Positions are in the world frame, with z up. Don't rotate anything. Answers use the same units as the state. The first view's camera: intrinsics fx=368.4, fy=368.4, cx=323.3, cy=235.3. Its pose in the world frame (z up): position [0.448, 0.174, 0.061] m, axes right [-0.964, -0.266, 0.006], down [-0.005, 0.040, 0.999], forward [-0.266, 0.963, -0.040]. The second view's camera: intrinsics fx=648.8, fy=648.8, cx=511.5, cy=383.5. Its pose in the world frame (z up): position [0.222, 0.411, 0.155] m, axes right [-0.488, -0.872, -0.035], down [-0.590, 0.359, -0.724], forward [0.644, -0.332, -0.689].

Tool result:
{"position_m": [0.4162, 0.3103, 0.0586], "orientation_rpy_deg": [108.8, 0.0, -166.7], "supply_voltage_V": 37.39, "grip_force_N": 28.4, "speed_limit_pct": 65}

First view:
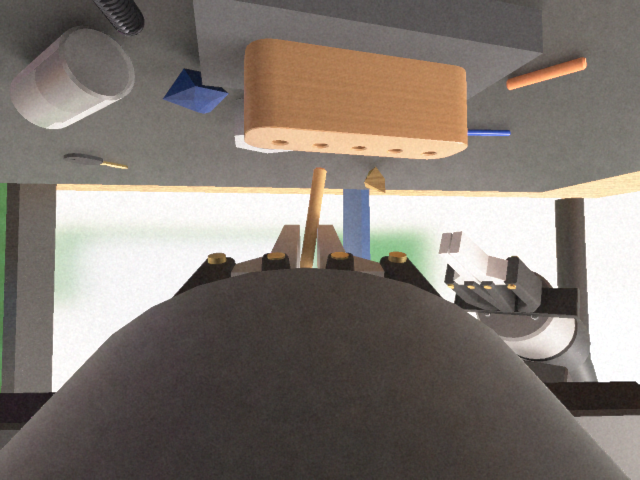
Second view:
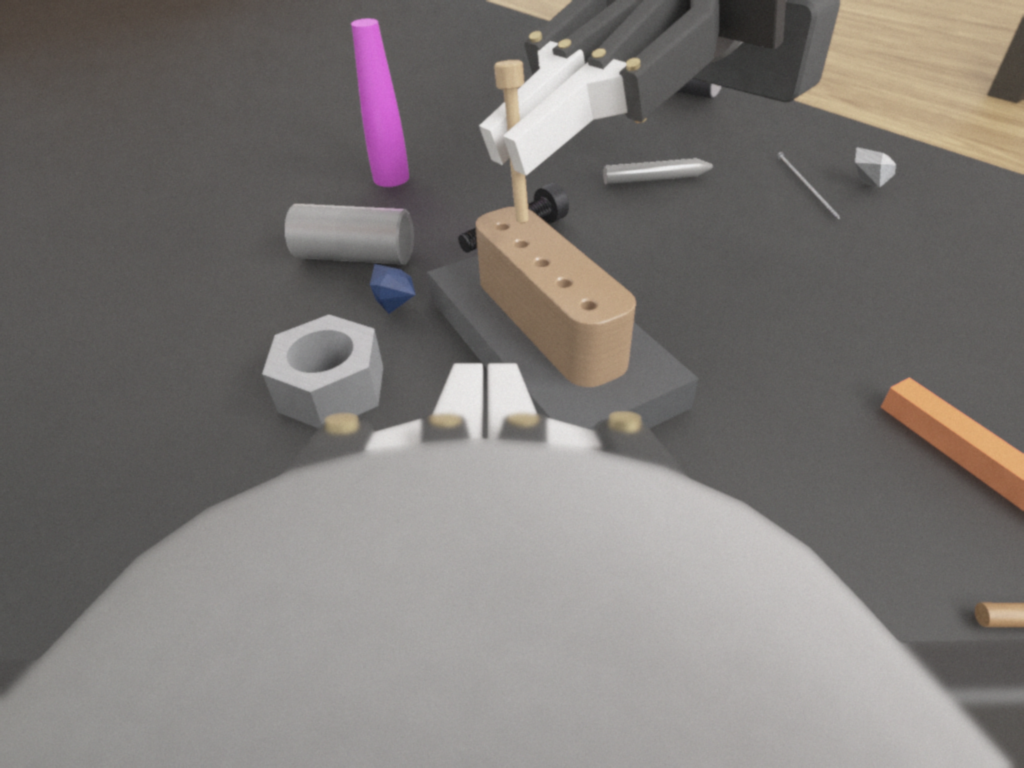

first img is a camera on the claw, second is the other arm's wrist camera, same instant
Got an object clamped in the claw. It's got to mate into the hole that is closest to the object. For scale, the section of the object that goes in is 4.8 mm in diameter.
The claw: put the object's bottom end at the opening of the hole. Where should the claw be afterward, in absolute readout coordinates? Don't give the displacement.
[0.4159, 0.3112, 0.0497]
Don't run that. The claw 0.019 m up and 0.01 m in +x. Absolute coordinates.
[0.4262, 0.3103, 0.0776]
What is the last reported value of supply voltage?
37.39 V
